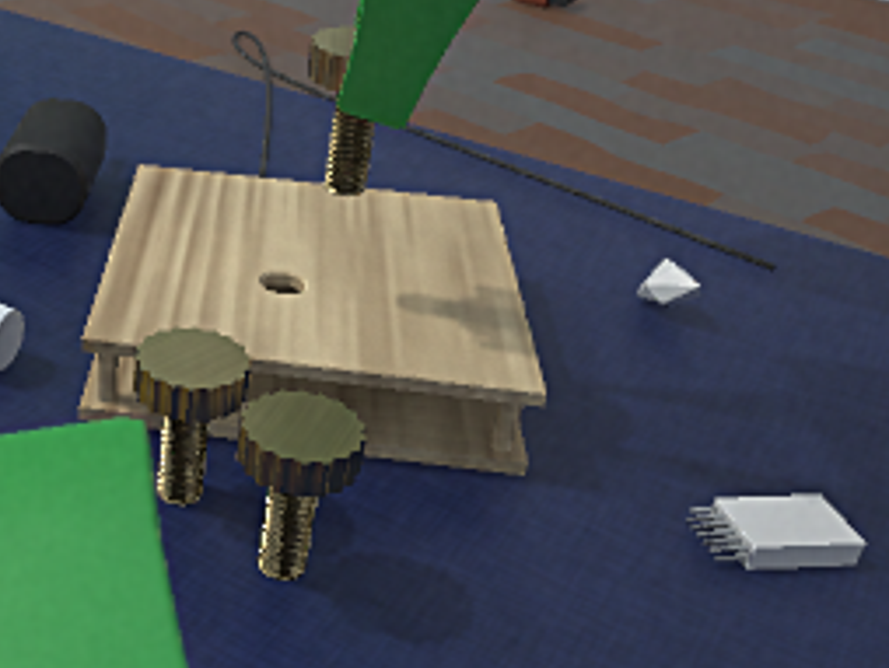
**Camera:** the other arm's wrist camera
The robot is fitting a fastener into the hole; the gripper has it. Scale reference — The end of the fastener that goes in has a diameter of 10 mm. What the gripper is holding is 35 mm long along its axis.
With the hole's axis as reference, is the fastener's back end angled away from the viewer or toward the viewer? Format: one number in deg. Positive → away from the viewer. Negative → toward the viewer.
-0.6
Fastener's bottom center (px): (344, 188)
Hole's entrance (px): (283, 282)
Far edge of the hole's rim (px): (285, 272)
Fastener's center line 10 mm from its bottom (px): (350, 149)
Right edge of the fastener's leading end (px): (365, 190)
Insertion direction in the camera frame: [-0.05, 0.85, 0.53]
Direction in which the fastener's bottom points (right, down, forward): [-0.03, 0.84, 0.54]
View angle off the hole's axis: 61.8°
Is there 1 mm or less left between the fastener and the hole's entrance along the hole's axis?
No
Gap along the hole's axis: 27.2 mm
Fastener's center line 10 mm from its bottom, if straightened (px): (351, 149)
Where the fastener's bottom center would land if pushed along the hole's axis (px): (328, 288)
